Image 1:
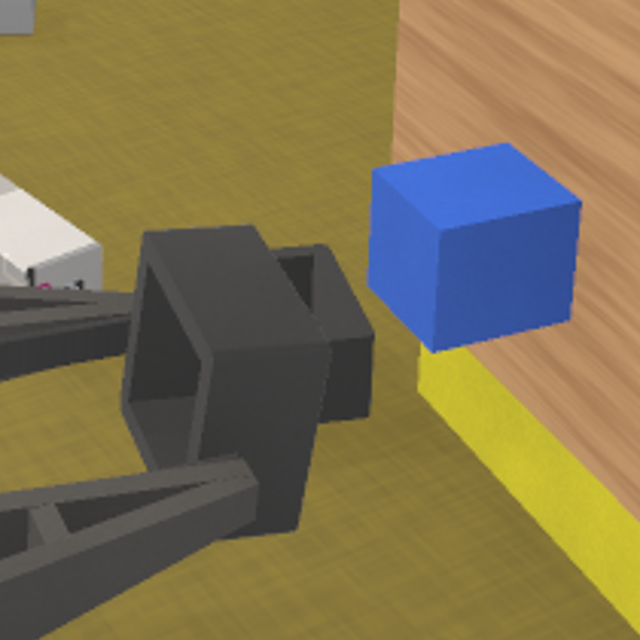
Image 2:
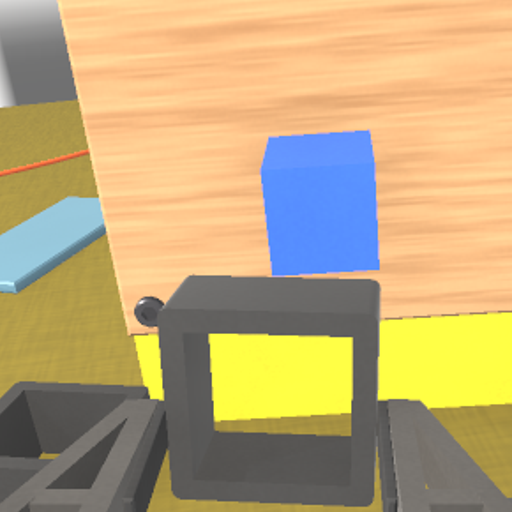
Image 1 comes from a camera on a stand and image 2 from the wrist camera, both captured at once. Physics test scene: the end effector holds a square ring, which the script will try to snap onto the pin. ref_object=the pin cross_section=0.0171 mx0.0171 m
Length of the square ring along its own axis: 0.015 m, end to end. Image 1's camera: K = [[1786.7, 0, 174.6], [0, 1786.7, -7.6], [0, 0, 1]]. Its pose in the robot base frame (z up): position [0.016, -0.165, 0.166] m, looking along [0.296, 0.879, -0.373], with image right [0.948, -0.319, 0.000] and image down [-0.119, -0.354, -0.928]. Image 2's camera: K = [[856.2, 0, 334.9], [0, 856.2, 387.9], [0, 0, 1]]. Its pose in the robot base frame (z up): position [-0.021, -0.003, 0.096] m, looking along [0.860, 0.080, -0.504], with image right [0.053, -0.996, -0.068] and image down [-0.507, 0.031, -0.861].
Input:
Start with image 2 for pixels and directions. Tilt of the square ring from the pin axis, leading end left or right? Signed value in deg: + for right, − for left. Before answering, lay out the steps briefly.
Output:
Leading end at (283, 368)
10 mm back along its center line: (274, 396)
If it were straight, that would be at (280, 402)
The difference has a component of 5.9 px left
At about 7.16 px/mm, that's 5.9 / 7.16 = 0.8 mm
Its rear end leans asin(0.8 / 10) = 5° that way, so its leading end points right
=> +5

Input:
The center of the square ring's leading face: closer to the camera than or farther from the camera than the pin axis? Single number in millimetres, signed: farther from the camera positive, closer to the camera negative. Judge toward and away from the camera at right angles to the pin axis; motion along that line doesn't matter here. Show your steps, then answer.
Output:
Image 2: leading end at (283, 368), pin at (321, 221)
Image 1: leading end at (274, 373), pin at (401, 259)
Let g be the gap along the axis, d the offset away from image 2's camera, and s the offset to the right in image 2
s ≈ -4.1 mm
In image 2 it looks 21.8 mm out along the axis: 0.33 g + 0.94 d + 0.04 s = 21.8
In image 1 it looks 19.2 mm out along the axis: 0.9 g + 0.29 d - 0.32 s = 19.2
Solving: g = 13.9 mm, d = 18.5 mm
=> +18.5

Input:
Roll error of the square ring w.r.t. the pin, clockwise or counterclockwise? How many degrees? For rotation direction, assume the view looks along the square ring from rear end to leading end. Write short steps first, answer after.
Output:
Across its leading end, its midline runs from (189, 365) to (378, 371)
Matched to the pin, that would run from (190, 371) to (378, 365)
So it's rolled about 4° clockwise
=> clockwise, 4 deg

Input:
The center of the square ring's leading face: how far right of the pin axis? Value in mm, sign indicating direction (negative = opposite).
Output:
-4.1

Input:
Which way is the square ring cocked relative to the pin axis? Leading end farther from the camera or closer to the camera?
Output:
farther
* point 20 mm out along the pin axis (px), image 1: (254, 290)
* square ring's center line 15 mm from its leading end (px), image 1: (163, 383)
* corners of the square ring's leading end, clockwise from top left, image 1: (252, 219), (334, 346), (297, 536), (223, 397)
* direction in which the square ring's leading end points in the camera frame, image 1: [0.95, -0.01, 0.33]
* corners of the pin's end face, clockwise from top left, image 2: (260, 170), (374, 162), (379, 269), (272, 276)
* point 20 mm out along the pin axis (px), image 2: (320, 272)
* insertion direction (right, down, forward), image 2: [0.00, -0.50, 0.86]
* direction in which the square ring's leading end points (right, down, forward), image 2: [0.07, -0.41, 0.91]
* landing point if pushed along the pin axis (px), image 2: (287, 327)
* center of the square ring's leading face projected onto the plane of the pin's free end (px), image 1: (370, 351)

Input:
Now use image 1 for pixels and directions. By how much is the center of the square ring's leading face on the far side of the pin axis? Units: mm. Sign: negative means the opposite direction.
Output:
+15.9

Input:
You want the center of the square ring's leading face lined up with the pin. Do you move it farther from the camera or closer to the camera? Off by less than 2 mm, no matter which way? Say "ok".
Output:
closer
